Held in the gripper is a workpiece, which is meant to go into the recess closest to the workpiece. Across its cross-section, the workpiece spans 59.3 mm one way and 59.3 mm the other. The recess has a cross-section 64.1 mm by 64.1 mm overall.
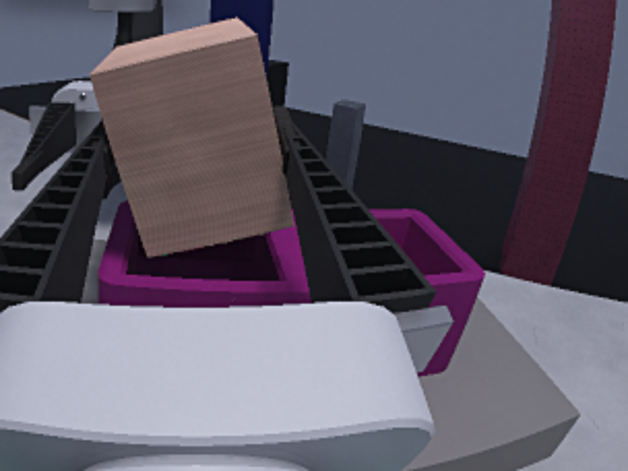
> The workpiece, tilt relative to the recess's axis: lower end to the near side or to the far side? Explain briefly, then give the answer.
If it were straight, the workpiece would be seen about 65° from end-on
It's seen about 61° from end-on
Its tail end leans 65 - 61 = 4° to the near side, so its lower end points to the far side
Answer: far side

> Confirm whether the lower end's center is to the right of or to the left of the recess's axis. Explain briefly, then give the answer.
Lower end at [216, 209], recess at [201, 239]
Gap along the axis ≈ 17.4 mm
Pushed straight in, it lands at [213, 242]
Its miss has a component of 11.8 px right
Scale that way ≈ 2.15 px/mm
Offset = 11.8 / 2.15 = 5.5 mm
Answer: right

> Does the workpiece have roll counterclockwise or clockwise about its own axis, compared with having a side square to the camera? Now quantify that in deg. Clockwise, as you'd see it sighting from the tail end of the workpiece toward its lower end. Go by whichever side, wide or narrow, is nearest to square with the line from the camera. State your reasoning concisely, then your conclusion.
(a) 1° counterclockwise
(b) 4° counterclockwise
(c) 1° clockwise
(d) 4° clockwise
Across its lower end, its midline runs from [154, 222] to [279, 194]
Square to the camera, that would run from [154, 224] to [278, 192]
So it's rolled about 4° clockwise
Answer: d

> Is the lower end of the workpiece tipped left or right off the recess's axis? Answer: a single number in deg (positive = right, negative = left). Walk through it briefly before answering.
Lower end at [216, 209]
50 mm back along its center line: [190, 105]
If it were straight, that would be at [227, 100]
The difference has a component of 36.2 px left
At about 2.4 px/mm, that's 36.2 / 2.4 = 15.1 mm
Its tail end leans asin(15.1 / 50) = 18° that way, so its lower end points right
Answer: 18

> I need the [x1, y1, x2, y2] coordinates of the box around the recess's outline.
[125, 206, 281, 278]

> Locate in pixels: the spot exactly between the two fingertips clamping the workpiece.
[196, 117]

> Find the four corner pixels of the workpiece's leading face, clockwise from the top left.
[158, 194], [269, 169], [292, 226], [150, 257]

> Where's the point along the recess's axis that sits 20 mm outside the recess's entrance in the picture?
[205, 201]
